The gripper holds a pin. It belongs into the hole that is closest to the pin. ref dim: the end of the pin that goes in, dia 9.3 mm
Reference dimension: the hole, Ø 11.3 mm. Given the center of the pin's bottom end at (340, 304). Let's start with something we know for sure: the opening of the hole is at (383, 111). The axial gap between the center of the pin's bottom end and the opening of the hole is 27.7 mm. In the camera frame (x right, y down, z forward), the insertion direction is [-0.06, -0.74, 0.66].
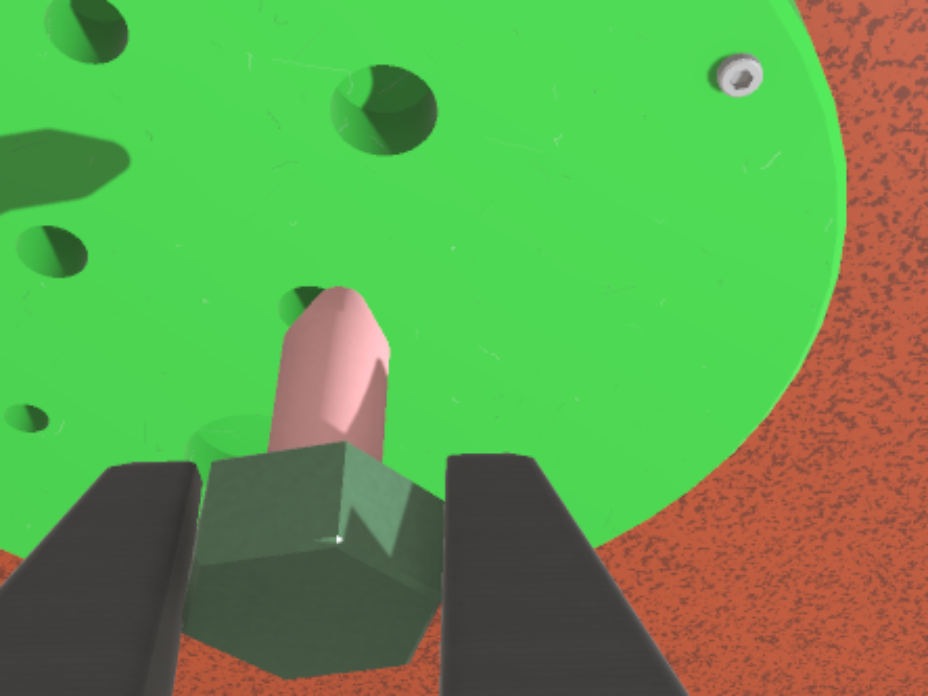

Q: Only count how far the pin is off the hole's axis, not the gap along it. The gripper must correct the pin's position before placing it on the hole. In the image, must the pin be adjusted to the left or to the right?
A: To the right
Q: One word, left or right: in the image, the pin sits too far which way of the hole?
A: left
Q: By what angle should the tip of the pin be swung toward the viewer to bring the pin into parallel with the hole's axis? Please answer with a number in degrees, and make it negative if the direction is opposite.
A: -1
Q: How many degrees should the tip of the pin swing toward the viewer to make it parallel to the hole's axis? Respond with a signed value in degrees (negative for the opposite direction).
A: -1
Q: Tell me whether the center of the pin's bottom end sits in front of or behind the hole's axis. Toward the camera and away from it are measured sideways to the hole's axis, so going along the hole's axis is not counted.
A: Behind
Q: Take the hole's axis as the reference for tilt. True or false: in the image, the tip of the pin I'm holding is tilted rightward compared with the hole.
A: True
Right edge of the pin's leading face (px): (365, 305)
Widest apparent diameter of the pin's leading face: 49 px
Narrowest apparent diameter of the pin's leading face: 34 px
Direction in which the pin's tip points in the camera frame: [-0.01, -0.76, 0.65]
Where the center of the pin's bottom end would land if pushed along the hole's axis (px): (346, 122)
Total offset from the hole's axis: 4.1 mm
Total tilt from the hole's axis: 3 degrees
